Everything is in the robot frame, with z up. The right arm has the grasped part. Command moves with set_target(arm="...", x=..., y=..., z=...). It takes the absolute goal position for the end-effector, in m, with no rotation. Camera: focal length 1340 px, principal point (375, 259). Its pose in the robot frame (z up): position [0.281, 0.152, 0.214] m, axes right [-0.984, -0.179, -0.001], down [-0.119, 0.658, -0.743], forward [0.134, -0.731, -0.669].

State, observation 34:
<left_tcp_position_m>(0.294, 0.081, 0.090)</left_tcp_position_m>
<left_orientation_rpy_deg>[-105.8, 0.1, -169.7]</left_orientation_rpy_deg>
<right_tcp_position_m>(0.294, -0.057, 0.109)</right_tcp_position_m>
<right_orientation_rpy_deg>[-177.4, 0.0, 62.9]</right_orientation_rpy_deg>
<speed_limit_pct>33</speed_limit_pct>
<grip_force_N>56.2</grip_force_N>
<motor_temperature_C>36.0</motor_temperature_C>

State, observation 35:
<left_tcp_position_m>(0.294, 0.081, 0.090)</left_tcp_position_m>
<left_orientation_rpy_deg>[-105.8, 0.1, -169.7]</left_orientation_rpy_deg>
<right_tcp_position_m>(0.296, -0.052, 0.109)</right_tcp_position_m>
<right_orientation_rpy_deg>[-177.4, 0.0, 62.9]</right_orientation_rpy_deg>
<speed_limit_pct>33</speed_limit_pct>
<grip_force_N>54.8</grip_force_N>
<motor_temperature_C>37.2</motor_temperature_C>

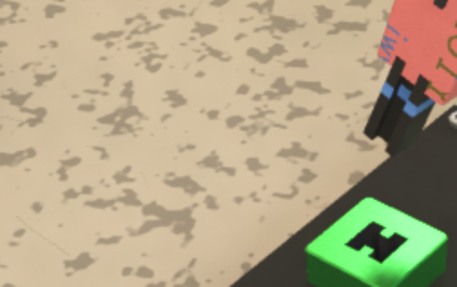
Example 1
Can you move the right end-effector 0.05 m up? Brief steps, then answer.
Now at (0.296, -0.052, 0.109)
Move by (0.000, 0.000, 0.050)
x: 0.296 + 0.000 = 0.296
y: -0.052 + 0.000 = -0.052
z: 0.109 + 0.050 = 0.159
So: set_target(arm="right", x=0.296, y=-0.052, z=0.159)
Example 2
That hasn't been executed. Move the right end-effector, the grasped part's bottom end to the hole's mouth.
set_target(arm="right", x=0.297, y=-0.041, z=0.091)
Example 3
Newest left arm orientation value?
[-105.8, 0.1, -169.7]
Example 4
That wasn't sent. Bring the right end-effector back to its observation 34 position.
set_target(arm="right", x=0.294, y=-0.057, z=0.109)
